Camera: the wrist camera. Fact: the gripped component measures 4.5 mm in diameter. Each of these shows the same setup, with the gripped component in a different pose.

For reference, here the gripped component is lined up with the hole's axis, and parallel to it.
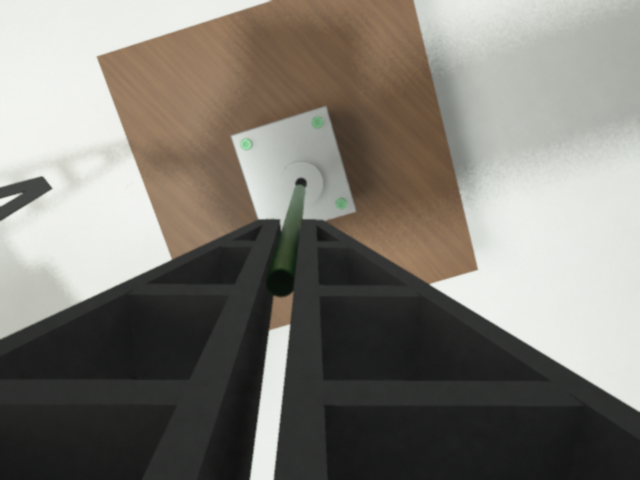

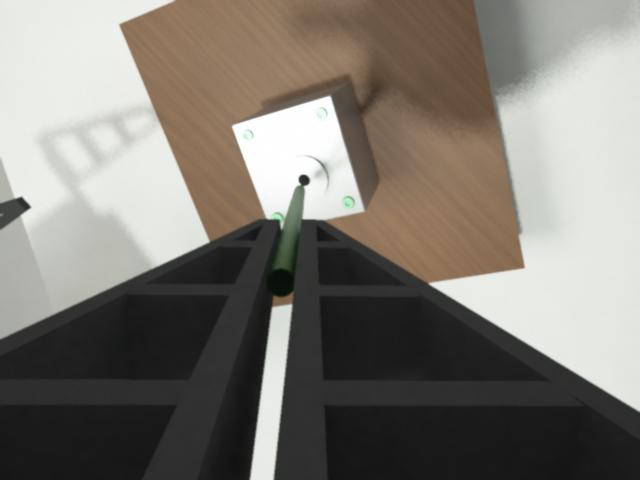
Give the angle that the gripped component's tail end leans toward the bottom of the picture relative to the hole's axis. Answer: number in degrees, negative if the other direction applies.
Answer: -13

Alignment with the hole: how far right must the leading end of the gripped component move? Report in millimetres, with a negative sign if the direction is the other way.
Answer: -1.5

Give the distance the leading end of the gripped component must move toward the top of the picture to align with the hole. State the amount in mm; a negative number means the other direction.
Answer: 0.6

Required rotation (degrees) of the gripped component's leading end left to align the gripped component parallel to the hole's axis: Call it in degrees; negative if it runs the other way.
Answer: -15

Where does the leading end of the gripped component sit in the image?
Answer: (299, 190)

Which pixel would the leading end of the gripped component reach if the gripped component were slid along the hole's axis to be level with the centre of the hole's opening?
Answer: (307, 181)

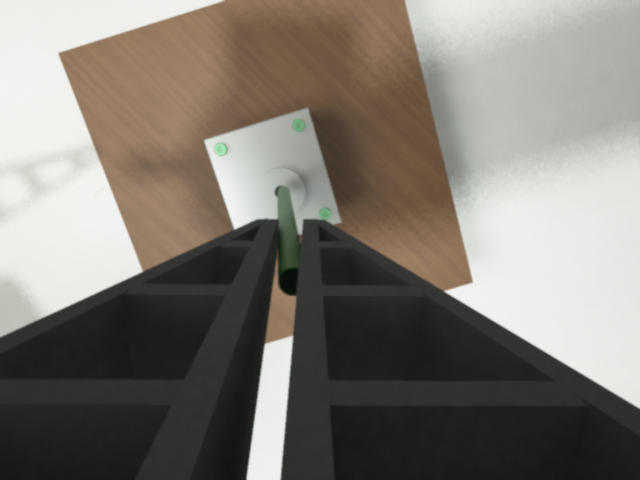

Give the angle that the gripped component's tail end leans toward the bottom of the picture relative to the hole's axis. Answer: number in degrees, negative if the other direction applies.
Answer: 0

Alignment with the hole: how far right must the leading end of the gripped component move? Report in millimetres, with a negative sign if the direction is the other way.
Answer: -1.2

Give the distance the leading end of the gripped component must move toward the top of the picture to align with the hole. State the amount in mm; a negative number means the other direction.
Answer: -1.1

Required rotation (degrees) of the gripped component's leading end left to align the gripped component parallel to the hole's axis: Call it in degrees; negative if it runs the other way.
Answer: -3

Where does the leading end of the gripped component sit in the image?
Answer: (283, 191)

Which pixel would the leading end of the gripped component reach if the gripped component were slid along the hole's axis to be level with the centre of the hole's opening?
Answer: (284, 189)

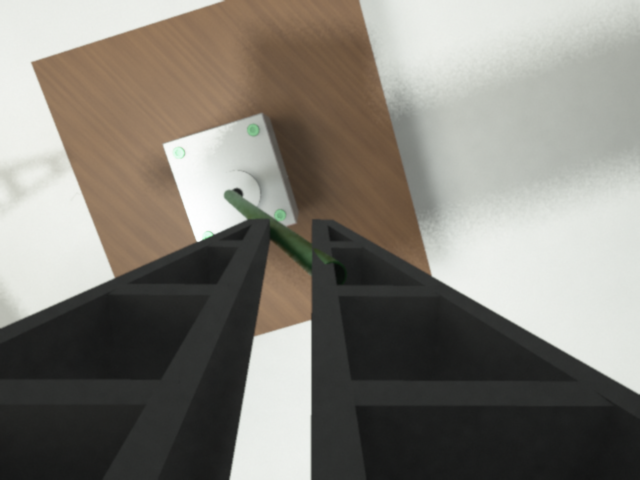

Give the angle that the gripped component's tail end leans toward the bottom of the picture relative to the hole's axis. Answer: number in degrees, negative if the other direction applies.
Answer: 0

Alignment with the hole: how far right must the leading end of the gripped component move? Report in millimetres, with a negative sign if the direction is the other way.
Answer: -0.1

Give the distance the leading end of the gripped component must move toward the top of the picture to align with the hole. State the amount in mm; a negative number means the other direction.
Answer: -1.4

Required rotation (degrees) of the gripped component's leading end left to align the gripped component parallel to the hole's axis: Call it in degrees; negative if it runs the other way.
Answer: -16

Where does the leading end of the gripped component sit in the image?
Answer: (229, 195)

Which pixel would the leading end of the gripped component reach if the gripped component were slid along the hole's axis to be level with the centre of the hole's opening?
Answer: (237, 190)

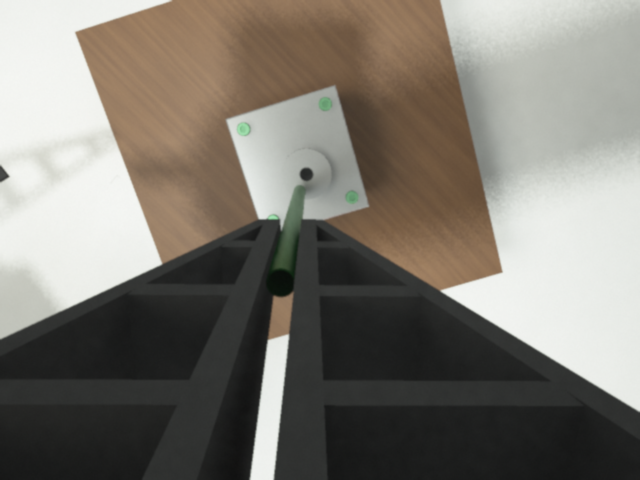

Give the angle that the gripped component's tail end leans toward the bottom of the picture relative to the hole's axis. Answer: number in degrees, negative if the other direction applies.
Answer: 0

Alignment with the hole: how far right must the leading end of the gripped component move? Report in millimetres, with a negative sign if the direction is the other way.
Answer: 2.6

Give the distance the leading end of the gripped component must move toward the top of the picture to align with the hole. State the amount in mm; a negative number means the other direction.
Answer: 6.2

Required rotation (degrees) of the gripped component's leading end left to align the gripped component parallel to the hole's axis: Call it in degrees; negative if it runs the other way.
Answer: 0

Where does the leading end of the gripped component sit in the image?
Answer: (299, 190)

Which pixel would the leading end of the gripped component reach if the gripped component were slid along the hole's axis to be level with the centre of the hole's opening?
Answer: (299, 190)

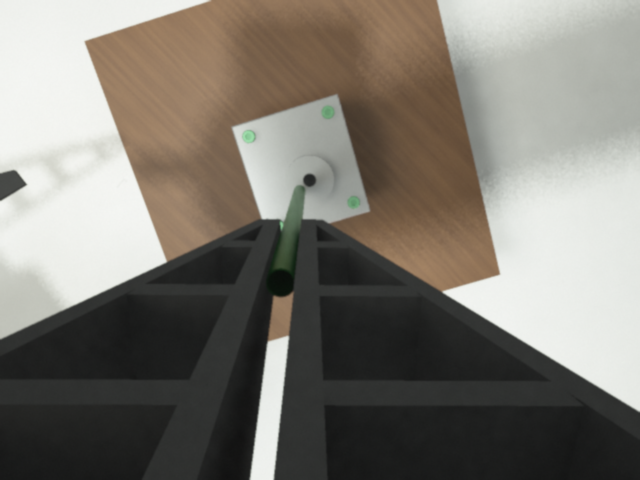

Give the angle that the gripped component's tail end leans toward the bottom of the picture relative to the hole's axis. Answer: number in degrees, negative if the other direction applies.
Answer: 0

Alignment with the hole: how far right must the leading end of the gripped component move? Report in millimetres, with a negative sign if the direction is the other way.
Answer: 3.8

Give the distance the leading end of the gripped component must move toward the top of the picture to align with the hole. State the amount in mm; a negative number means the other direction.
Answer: 3.4

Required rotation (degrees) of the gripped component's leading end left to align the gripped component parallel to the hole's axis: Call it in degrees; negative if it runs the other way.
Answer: 0

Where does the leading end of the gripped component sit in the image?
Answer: (299, 190)

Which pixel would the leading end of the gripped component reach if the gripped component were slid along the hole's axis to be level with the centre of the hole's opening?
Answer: (300, 188)

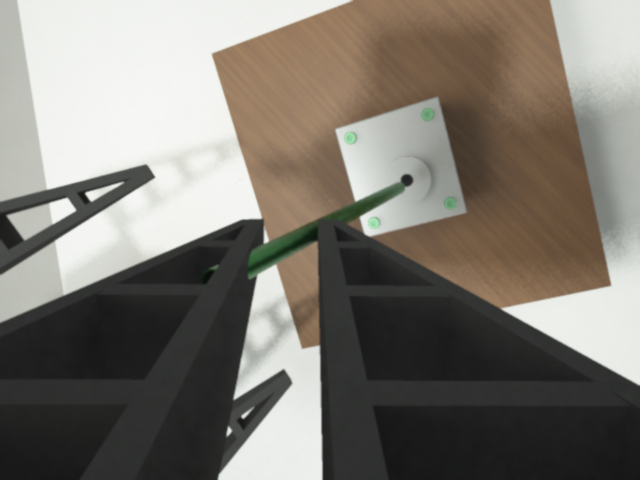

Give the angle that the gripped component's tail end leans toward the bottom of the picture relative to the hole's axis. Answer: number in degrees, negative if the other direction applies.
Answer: 2

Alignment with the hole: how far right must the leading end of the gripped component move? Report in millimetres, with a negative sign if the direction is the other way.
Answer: 1.9

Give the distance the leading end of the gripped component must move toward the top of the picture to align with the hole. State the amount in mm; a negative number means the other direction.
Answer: 1.3

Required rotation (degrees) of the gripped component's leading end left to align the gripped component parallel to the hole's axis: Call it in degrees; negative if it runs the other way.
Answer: 10

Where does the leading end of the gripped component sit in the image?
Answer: (399, 188)

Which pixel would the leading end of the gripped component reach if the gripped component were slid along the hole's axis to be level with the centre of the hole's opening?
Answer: (402, 183)

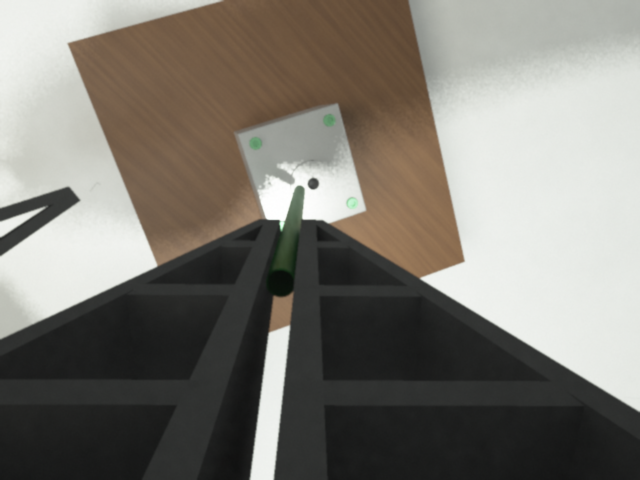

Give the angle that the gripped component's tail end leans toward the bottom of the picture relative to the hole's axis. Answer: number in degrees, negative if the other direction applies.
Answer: -1

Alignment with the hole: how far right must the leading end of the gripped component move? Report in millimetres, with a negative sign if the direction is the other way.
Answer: 9.1

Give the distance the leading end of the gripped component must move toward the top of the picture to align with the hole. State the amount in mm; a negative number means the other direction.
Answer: 0.1

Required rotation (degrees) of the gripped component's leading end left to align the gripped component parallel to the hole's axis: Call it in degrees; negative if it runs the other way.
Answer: 11

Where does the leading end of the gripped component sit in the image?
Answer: (299, 190)

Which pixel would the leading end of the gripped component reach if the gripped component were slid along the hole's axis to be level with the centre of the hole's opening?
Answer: (291, 184)
